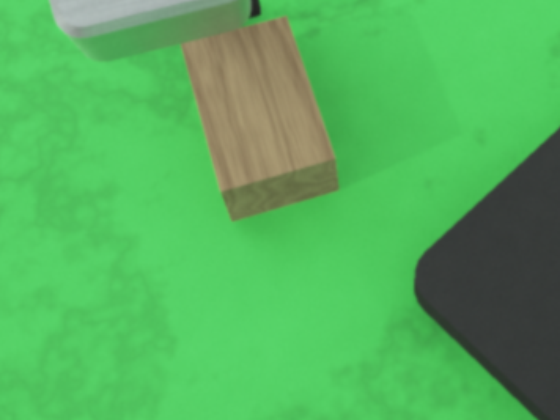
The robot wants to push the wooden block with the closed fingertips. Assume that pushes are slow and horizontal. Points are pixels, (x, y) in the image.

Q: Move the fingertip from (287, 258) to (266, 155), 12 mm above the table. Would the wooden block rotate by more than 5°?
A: No
